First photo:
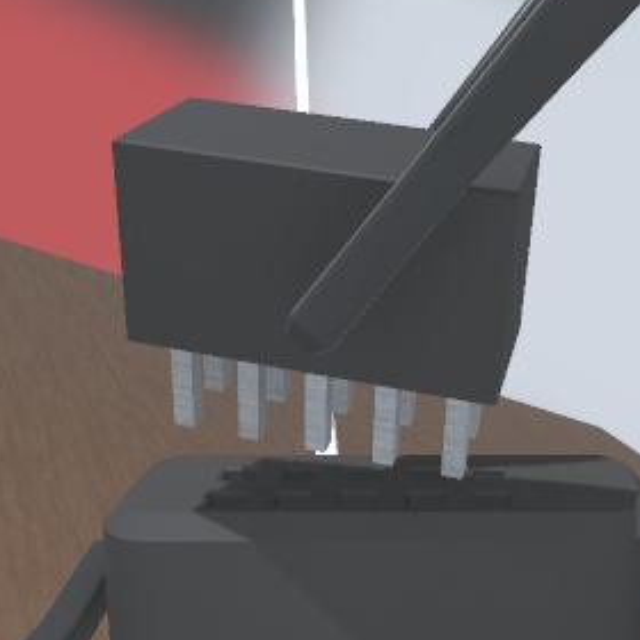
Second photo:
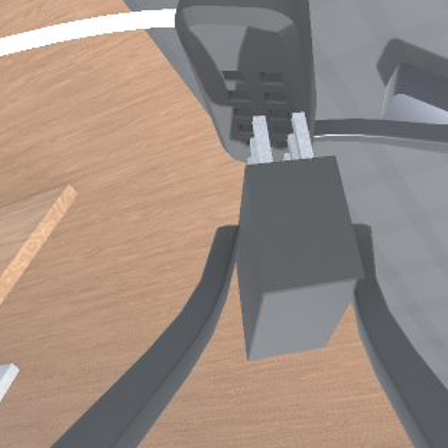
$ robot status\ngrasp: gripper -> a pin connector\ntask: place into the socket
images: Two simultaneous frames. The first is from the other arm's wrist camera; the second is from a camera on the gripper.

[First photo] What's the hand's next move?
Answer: Tilt the pin connector's tail end 2° to the left and 16° further from the camera, pivoting on its leading end. Twist it 11° anticlockwise, as seen from its tail end. Move the pin connector 4 mm to the right and 3 mm further from the camera. Then push it straight in.
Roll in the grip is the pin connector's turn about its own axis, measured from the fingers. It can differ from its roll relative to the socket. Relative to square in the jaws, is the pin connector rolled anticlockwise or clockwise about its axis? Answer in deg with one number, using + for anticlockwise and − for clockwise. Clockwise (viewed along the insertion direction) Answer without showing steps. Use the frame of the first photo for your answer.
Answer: -10
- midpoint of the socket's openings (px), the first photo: [360, 485]
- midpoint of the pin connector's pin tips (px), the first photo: [329, 425]
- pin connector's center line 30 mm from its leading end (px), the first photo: [335, 190]
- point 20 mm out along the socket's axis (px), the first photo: [358, 327]
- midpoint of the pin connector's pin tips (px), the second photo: [271, 157]
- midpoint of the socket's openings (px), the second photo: [260, 114]
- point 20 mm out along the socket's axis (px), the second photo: [248, 200]
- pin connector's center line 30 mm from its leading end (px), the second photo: [294, 294]
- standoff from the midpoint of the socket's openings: 9 mm
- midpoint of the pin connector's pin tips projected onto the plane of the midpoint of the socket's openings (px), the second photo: [276, 122]
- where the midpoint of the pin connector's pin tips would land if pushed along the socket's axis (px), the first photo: [330, 495]
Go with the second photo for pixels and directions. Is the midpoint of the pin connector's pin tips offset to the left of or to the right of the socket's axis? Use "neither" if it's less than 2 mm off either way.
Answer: right
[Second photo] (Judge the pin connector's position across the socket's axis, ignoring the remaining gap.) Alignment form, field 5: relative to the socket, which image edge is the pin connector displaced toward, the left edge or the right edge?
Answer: Right edge
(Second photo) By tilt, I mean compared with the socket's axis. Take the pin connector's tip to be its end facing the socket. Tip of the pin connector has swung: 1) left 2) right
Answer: 1
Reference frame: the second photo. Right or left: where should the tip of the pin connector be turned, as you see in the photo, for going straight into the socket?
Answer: right
